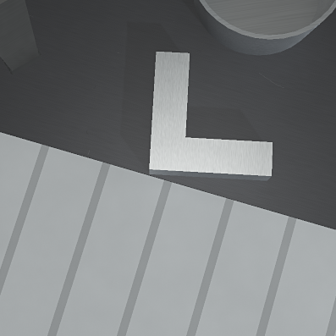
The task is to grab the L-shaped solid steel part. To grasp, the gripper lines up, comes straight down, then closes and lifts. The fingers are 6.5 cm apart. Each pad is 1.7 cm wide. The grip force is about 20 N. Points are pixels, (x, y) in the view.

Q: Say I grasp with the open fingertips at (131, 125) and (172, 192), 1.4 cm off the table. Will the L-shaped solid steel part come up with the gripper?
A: No
